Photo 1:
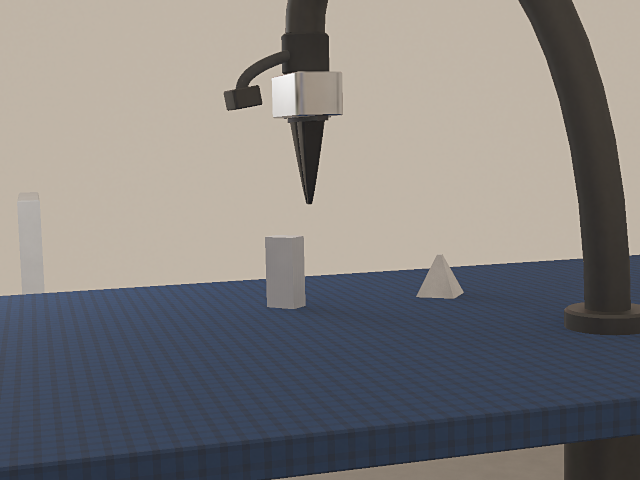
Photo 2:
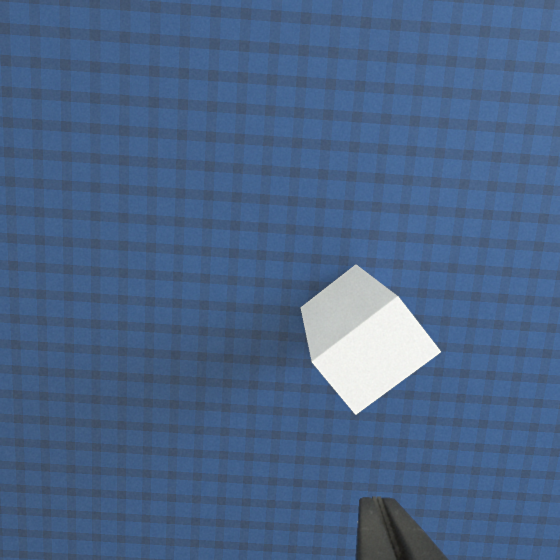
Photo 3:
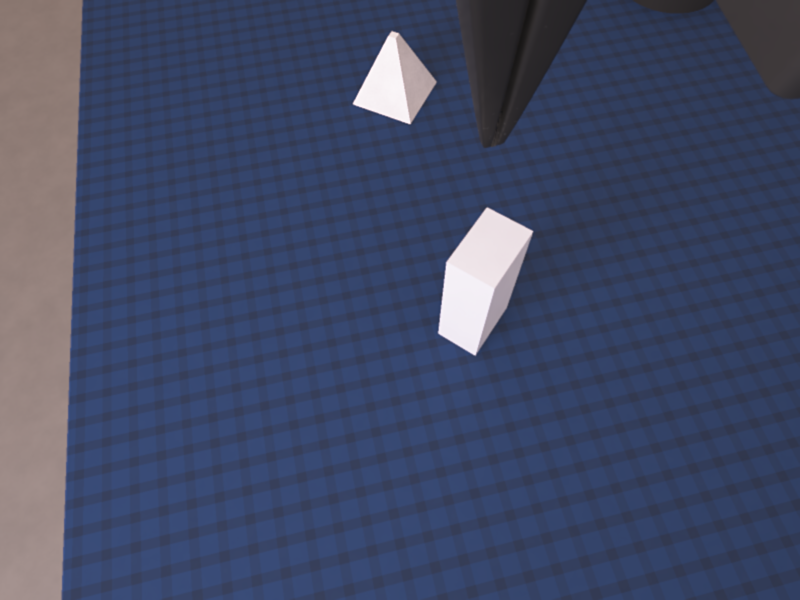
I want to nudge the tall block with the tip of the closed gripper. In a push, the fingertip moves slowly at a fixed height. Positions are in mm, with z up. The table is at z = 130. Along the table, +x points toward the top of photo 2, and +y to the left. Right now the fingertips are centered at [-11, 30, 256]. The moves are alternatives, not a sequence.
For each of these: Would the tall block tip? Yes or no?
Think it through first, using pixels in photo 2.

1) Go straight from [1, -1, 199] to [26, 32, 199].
Center of mass: [355, 324]
Path: [422, 385] to [344, 326]
The push is 69 mm up, and the edge of the base is 14 mm past the center of mass.
Tipping takes table friction over about 0.2, and most tables have more.
Answer: Yes

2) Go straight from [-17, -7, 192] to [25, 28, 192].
Center of mass: [355, 324]
Path: [429, 417] to [352, 323]
The push is 62 mm up, and the edge of the base is 13 mm past the center of mass.
Tipping takes table friction over about 0.2, and most tables have more.
Answer: Yes
